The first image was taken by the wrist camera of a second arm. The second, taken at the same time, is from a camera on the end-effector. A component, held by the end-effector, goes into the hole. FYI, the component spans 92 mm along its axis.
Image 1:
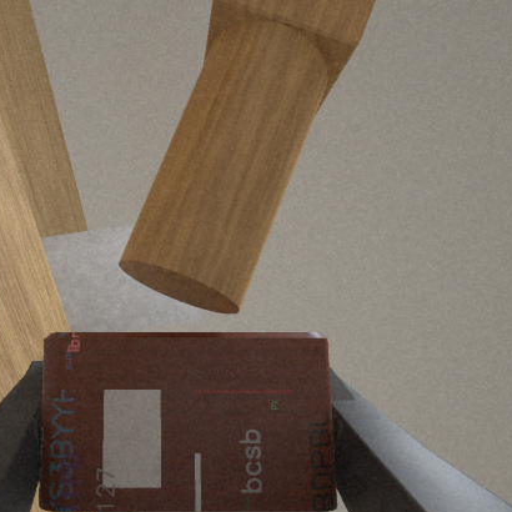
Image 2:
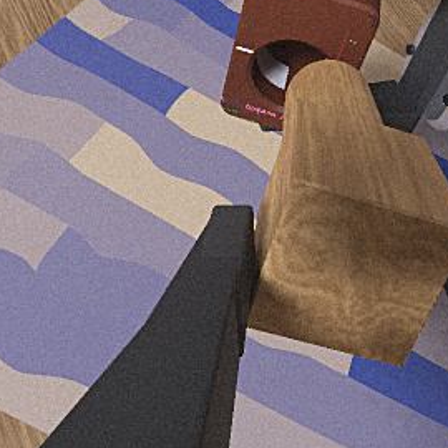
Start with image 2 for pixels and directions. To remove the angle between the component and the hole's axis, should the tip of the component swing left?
no

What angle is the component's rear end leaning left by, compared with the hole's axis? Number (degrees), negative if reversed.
-4

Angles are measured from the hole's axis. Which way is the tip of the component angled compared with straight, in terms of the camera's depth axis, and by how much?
Away from the camera, 22°

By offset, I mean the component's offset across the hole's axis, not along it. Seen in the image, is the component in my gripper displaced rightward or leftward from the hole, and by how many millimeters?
Rightward, 13 mm

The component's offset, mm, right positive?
13 mm
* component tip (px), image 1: x=177, y=288
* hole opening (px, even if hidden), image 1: x=161, y=339
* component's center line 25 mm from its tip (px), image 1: x=221, y=183
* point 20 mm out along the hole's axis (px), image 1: x=161, y=256
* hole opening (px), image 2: x=292, y=79
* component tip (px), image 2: x=328, y=102
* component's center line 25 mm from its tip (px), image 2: x=332, y=131
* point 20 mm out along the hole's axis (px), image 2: x=283, y=119
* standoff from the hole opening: 10 mm
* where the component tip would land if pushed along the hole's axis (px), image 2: x=330, y=83
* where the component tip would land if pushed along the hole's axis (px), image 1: x=178, y=334

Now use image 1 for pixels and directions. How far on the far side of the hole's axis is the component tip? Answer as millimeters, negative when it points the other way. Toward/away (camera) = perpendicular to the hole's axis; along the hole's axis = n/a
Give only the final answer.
-12
